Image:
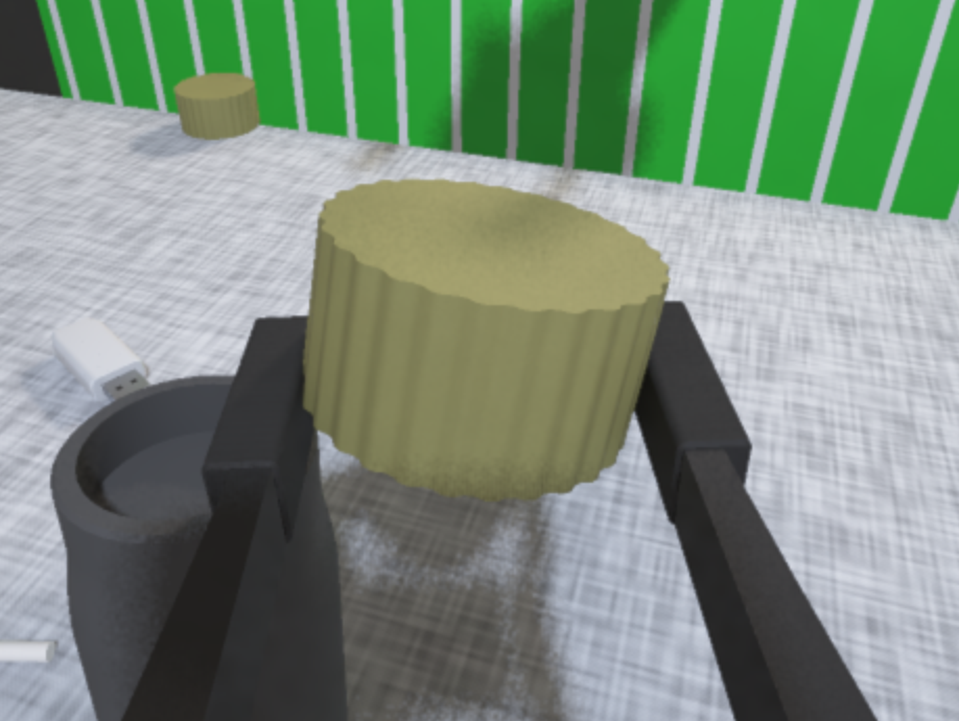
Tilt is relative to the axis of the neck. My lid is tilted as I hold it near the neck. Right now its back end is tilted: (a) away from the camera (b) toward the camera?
a
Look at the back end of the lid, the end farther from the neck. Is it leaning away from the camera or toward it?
Away
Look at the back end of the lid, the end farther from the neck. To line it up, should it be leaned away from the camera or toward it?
Toward it
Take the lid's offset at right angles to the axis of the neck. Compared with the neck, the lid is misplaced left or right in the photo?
Right
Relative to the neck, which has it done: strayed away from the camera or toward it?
toward
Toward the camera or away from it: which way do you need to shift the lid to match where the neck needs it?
Away
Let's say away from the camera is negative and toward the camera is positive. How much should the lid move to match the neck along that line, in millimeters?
-15 mm
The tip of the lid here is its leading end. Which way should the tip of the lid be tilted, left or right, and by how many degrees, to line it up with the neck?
Right, 8.7 degrees
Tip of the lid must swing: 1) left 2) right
2
